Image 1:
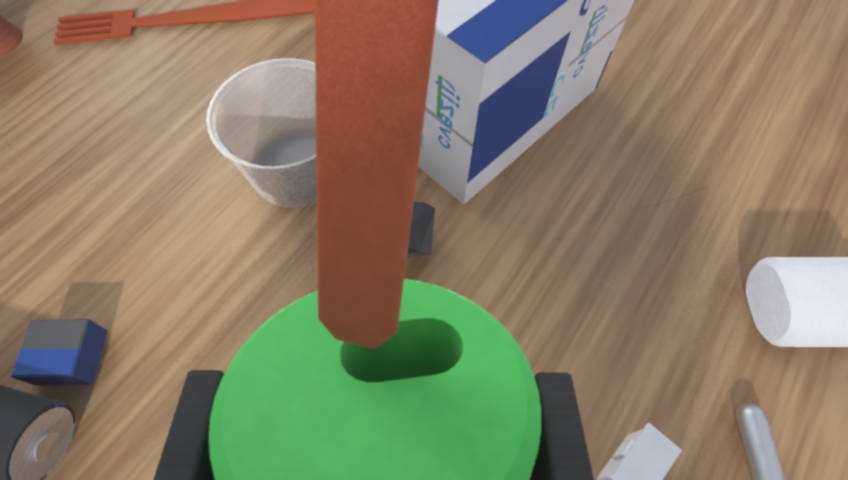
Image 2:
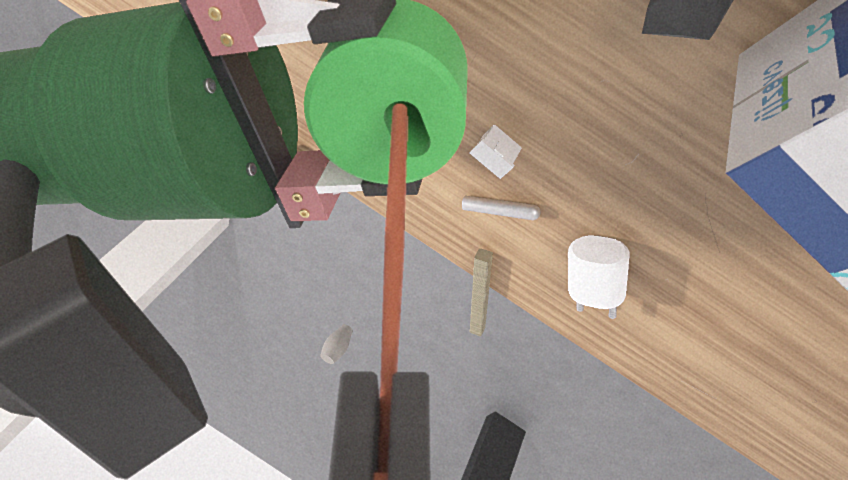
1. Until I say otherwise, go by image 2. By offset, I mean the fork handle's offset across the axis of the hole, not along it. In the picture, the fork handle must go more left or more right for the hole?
More right
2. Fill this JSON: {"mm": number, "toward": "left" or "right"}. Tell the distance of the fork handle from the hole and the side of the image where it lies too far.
{"mm": 3, "toward": "left"}
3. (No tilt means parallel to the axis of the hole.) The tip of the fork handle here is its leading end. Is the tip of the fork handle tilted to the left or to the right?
The tip is tilted to the left.
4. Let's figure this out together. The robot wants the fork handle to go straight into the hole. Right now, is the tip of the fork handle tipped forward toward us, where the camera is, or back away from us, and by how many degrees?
Forward toward us, 5 degrees.
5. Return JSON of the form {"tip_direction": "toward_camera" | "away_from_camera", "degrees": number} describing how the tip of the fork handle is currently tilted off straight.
{"tip_direction": "toward_camera", "degrees": 5}
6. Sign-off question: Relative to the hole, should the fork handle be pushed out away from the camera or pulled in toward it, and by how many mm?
Out away from the camera, 7 mm
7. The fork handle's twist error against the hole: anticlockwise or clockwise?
The twist error is clockwise.
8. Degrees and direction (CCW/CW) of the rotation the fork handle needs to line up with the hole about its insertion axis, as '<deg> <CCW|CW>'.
20 CCW
